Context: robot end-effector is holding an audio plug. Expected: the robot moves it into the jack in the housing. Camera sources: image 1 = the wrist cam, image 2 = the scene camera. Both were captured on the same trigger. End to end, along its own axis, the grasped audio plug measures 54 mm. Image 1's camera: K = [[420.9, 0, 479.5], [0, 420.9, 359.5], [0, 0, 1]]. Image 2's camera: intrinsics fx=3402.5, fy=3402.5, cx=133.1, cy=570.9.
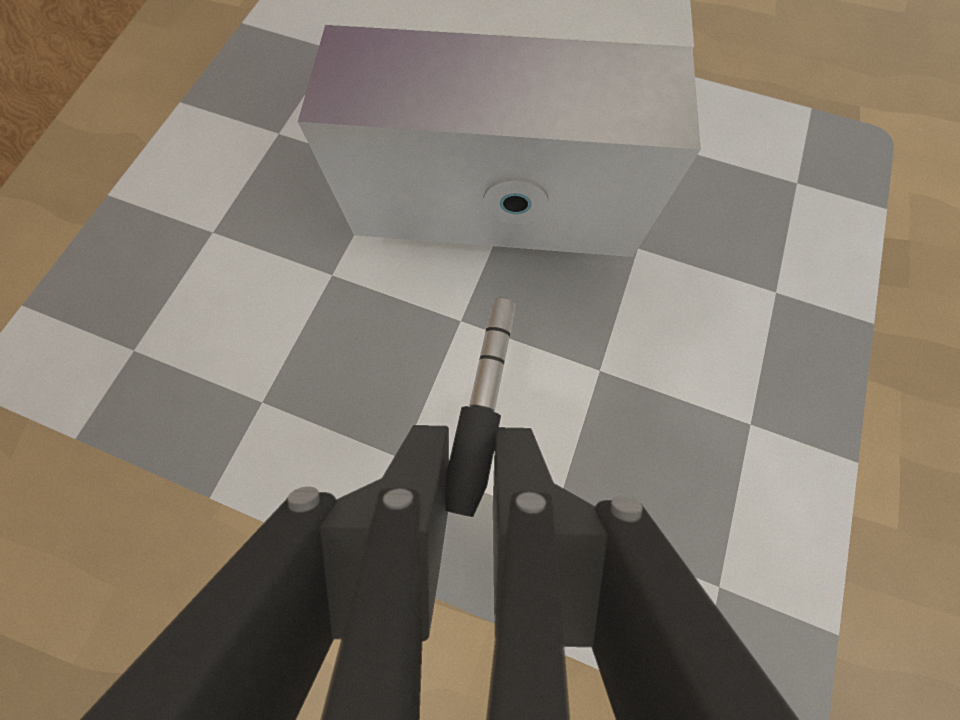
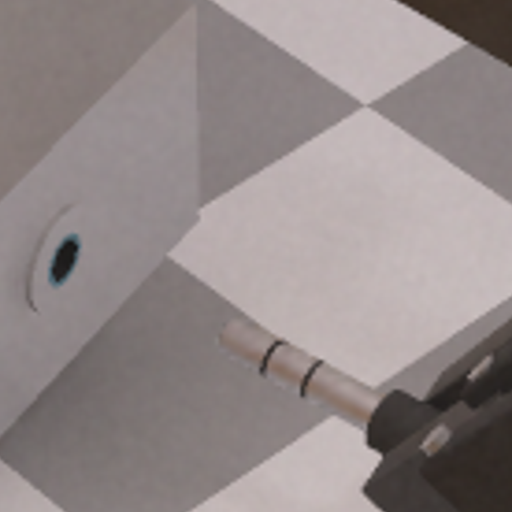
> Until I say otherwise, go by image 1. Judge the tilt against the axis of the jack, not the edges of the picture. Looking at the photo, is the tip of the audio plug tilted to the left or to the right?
To the right.
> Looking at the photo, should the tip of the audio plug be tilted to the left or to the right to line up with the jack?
To the left.
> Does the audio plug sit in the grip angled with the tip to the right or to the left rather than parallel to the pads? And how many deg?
Right, 10 deg
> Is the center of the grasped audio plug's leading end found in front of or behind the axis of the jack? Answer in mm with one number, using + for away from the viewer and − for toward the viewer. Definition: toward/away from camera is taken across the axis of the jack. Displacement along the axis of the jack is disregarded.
-0.1
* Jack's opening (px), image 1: (515, 204)
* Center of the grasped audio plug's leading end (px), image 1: (504, 300)
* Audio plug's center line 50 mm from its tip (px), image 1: (462, 497)
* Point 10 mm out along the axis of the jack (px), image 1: (513, 234)
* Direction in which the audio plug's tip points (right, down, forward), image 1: [0.21, -0.93, 0.29]
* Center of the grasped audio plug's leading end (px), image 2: (226, 332)
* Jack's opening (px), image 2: (64, 260)
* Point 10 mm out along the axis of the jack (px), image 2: (118, 282)
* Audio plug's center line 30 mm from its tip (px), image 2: (385, 419)
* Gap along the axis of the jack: 30.2 mm
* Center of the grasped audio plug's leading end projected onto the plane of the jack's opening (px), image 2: (61, 262)
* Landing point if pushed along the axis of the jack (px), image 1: (512, 203)
